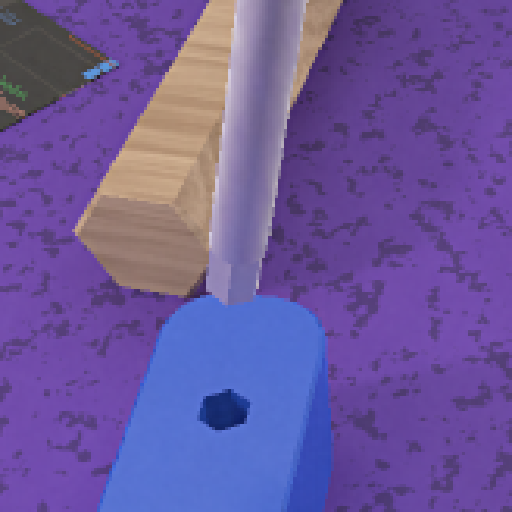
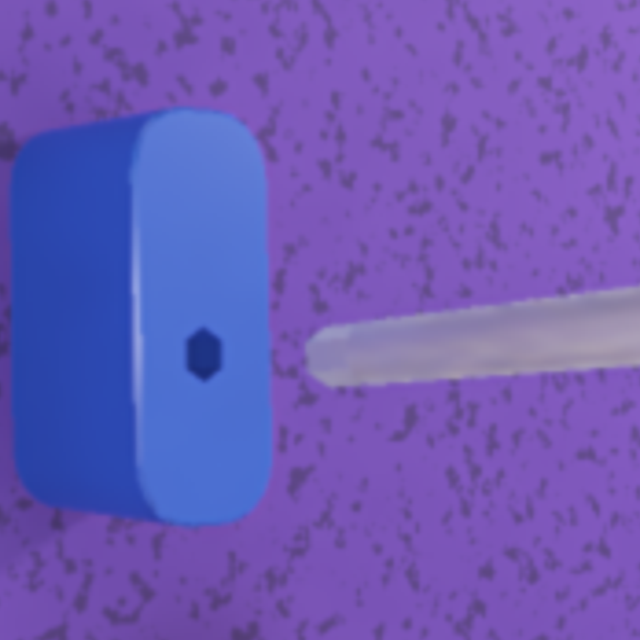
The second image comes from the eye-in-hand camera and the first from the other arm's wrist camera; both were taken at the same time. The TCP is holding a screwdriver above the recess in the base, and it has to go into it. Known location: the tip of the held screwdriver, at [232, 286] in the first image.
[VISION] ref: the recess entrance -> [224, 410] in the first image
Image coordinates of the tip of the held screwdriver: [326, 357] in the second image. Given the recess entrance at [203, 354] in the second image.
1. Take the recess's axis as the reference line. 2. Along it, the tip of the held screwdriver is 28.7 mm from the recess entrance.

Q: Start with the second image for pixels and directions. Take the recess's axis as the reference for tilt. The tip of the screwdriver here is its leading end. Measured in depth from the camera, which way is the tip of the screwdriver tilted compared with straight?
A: Away from the camera

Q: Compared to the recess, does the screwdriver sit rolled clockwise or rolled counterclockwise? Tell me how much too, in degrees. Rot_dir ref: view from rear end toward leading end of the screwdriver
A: 0 degrees

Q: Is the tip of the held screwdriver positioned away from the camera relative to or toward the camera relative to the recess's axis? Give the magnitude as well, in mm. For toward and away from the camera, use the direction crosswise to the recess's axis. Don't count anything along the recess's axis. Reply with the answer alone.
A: toward, 3.9 mm

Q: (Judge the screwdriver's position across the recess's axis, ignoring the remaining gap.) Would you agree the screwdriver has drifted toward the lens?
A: Yes

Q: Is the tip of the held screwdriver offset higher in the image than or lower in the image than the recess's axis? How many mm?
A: lower, 0.2 mm

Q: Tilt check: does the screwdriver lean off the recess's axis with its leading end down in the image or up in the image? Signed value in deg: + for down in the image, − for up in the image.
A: 4

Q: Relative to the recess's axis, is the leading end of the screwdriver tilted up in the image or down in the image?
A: down
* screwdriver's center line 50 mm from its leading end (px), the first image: [267, 33]
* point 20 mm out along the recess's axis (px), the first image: [212, 324]
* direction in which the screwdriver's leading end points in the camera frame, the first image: [-0.16, 0.67, 0.73]
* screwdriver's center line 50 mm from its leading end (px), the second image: [602, 329]
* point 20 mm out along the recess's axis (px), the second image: [299, 355]
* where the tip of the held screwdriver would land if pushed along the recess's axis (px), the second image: [185, 355]
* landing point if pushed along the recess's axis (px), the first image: [247, 412]
